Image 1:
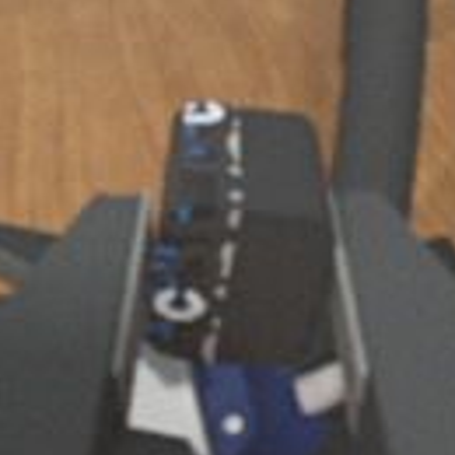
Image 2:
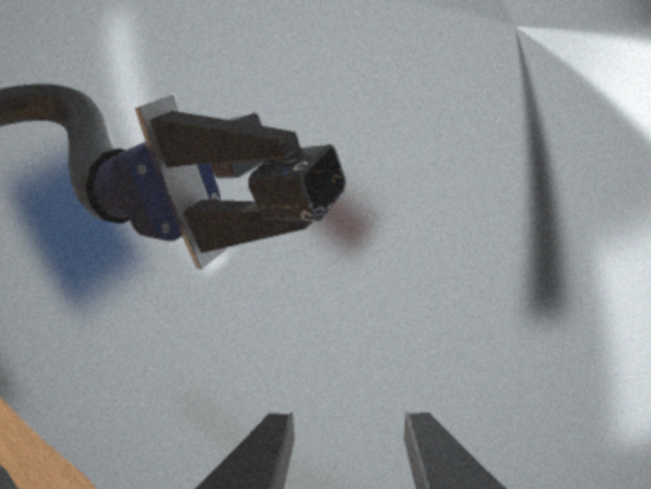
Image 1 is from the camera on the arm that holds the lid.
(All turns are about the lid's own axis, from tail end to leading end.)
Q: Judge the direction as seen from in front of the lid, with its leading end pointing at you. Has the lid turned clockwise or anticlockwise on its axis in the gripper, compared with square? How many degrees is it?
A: 8° anticlockwise

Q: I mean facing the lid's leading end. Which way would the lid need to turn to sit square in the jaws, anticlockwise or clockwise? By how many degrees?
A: 8° clockwise

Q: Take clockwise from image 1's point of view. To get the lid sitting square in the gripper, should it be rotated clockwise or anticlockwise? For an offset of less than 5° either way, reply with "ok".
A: Anticlockwise
